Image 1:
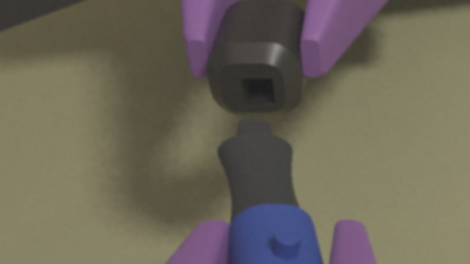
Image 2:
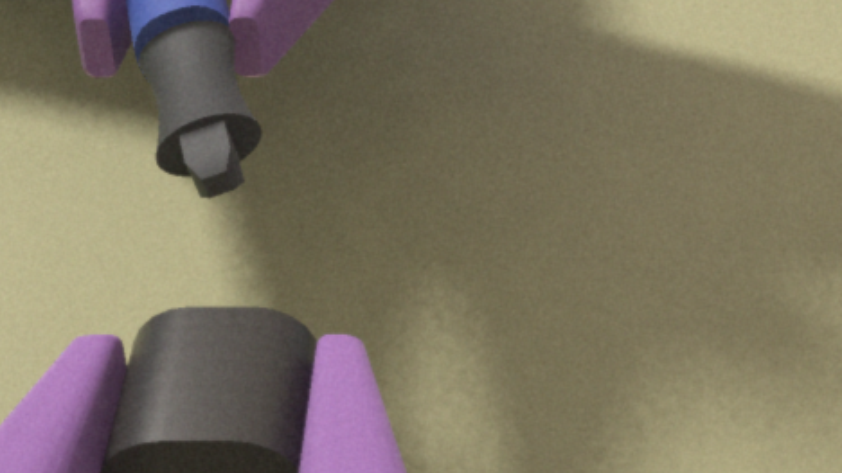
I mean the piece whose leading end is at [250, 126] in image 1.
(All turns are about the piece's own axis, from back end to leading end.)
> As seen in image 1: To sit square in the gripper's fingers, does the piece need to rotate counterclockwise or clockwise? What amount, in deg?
13° counterclockwise
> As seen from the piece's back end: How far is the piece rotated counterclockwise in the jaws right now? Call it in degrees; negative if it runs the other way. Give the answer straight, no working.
-13
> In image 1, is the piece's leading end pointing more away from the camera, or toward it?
away
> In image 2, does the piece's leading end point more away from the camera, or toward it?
toward
